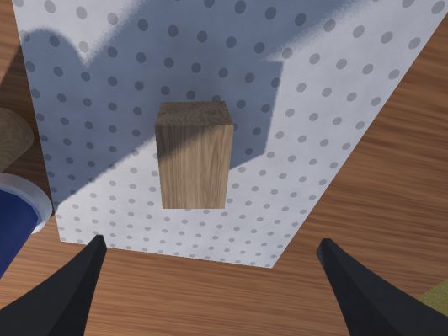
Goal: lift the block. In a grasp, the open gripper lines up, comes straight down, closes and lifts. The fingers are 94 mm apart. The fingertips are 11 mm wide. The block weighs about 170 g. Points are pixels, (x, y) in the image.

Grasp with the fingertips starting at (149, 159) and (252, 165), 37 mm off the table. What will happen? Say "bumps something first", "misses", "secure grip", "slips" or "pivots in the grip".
secure grip
